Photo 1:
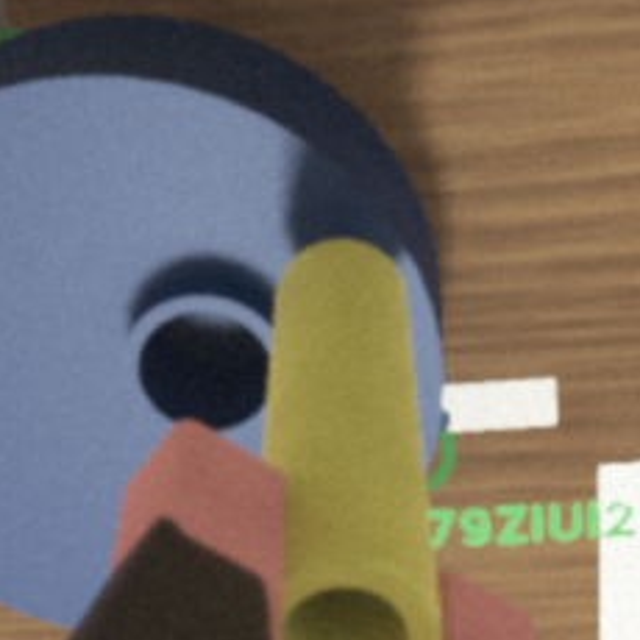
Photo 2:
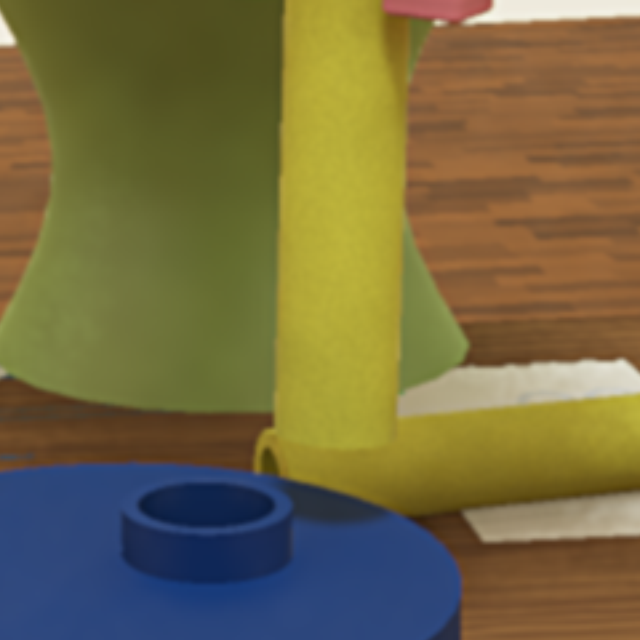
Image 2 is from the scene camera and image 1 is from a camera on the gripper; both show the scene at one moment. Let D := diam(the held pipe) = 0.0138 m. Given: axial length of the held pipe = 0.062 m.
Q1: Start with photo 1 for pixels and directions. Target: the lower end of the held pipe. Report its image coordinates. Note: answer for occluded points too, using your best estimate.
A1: (341, 302)
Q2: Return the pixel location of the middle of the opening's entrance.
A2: (205, 372)
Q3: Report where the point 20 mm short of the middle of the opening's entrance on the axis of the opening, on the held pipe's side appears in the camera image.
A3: (183, 468)
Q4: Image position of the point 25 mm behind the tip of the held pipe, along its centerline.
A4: (342, 408)
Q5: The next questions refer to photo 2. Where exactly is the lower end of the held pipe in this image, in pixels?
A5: (335, 433)
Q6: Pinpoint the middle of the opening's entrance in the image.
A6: (206, 504)
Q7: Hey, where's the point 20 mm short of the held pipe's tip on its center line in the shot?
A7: (340, 261)
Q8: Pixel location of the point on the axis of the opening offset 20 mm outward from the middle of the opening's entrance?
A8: (202, 331)
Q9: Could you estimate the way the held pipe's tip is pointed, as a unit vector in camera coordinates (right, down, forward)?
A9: [0.00, 0.99, 0.13]
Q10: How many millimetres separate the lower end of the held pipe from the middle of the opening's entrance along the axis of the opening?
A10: 4.4 mm
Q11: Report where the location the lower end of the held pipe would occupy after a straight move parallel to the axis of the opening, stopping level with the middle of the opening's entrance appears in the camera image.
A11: (335, 469)
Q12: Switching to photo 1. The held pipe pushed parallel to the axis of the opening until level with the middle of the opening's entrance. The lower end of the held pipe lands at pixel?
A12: (343, 283)
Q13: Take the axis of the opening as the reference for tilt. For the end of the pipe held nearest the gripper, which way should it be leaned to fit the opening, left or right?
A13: left
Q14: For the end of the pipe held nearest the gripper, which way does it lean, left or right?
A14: right
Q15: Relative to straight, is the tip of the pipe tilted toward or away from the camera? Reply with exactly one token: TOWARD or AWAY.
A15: AWAY
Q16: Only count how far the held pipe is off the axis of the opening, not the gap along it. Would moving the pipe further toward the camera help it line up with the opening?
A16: No
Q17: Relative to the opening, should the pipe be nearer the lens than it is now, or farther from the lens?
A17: Farther
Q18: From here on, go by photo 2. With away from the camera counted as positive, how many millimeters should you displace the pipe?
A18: -12.3 mm
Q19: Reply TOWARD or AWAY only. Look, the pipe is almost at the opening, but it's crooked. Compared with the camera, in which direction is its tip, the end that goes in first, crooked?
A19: TOWARD
